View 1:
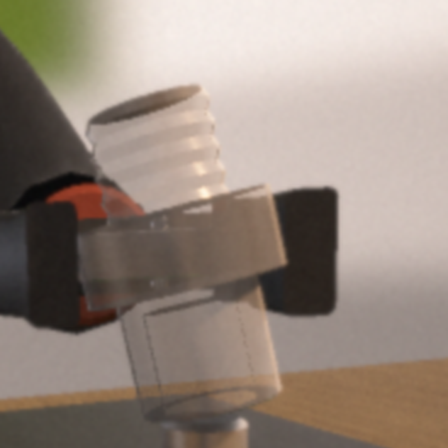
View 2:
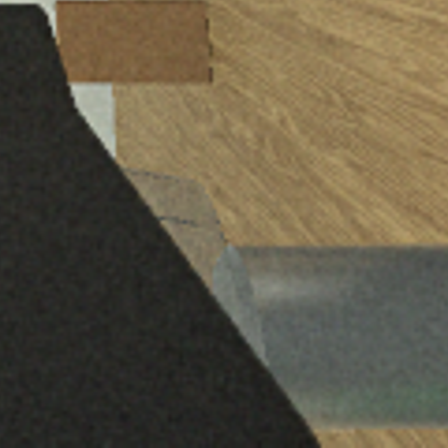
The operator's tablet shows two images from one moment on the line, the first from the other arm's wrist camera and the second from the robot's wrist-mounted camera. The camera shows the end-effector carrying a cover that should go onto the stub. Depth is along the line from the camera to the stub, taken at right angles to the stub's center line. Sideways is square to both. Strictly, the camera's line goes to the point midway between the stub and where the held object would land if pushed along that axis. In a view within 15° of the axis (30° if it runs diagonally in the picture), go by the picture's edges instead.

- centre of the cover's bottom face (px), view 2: [190, 311]
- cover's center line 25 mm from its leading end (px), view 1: [180, 271]
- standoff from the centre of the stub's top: 3.3 mm
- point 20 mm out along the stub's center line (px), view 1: [203, 312]
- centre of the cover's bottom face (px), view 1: [210, 403]
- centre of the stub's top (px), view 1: [204, 417]
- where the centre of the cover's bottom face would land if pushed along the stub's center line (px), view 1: [210, 420]
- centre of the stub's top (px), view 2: [229, 333]
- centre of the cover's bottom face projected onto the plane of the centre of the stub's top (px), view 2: [219, 310]
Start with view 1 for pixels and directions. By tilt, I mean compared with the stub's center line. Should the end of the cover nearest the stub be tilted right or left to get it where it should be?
left
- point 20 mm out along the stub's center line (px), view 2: [45, 335]
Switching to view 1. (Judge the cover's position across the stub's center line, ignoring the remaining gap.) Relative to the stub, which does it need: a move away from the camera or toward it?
away
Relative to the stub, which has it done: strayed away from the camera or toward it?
toward
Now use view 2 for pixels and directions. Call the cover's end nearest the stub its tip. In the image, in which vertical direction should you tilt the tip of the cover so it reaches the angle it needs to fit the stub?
Up
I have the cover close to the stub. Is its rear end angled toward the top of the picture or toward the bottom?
Top
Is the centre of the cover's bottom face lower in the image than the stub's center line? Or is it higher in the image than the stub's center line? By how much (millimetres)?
2.0 mm higher
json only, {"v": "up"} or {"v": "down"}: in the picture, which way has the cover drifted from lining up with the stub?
{"v": "up"}
